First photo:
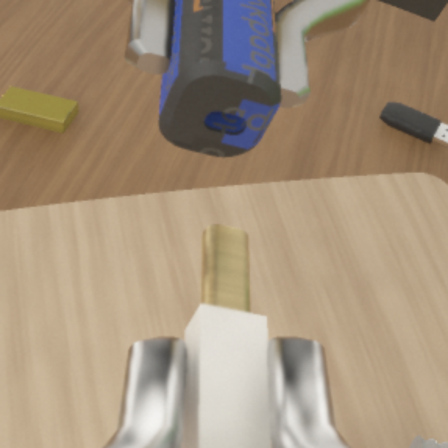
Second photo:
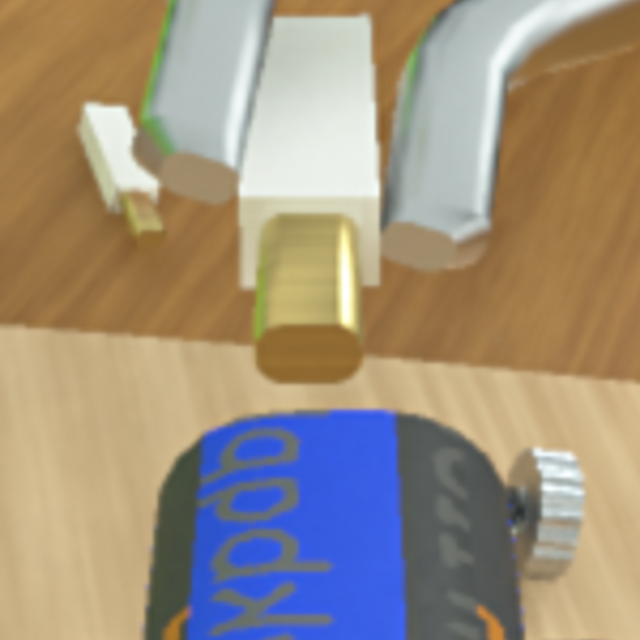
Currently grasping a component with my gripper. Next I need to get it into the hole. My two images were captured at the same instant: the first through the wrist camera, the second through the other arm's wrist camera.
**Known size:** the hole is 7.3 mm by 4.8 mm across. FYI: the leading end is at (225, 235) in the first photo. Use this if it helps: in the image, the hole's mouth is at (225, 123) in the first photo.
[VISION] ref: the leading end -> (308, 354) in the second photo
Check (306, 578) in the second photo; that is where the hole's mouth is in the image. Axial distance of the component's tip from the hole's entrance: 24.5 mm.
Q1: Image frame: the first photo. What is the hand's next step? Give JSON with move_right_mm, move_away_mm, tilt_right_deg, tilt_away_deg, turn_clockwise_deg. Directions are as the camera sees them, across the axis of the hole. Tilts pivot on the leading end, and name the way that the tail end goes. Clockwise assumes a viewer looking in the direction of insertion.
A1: {"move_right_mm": 0.0, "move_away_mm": -0.1, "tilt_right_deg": 0, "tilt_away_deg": 0, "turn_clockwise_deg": 0}

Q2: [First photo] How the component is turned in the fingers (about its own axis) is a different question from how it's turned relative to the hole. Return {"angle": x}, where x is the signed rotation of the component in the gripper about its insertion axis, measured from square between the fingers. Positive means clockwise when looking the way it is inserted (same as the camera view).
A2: {"angle": 20}

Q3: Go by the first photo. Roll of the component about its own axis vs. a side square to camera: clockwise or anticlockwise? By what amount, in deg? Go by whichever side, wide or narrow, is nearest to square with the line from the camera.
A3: 20 degrees clockwise
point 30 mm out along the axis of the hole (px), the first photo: (225, 264)
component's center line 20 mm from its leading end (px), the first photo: (225, 349)
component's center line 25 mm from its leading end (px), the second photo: (310, 185)
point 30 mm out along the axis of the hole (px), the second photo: (308, 311)
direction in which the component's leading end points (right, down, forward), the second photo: [0.00, 0.62, -0.78]
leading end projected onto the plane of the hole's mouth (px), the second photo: (306, 579)
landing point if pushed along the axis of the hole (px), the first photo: (225, 123)
